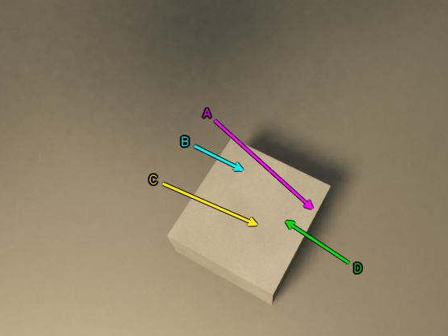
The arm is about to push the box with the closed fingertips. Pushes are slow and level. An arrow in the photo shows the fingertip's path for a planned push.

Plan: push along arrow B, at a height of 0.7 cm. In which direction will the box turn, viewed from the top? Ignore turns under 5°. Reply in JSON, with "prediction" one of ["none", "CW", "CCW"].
{"prediction": "CW"}
